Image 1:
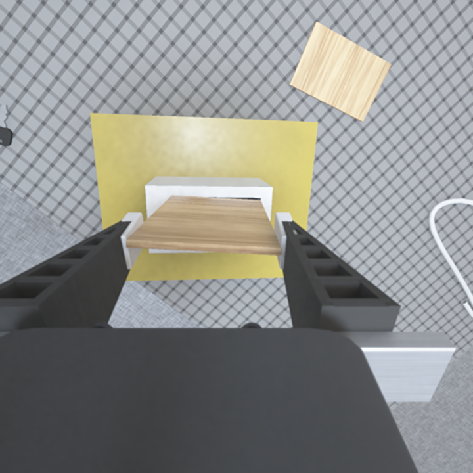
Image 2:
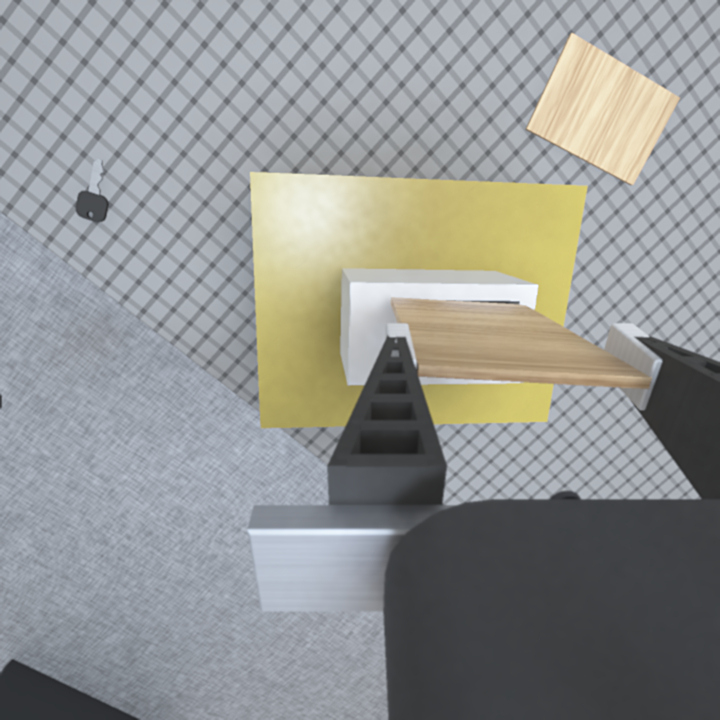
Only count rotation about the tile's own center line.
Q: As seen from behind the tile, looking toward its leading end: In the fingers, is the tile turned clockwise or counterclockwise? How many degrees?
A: 4° clockwise
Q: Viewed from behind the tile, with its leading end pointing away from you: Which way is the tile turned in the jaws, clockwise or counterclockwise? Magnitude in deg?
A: 4° clockwise
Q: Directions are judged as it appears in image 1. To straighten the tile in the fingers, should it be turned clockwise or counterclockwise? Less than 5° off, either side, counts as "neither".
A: neither
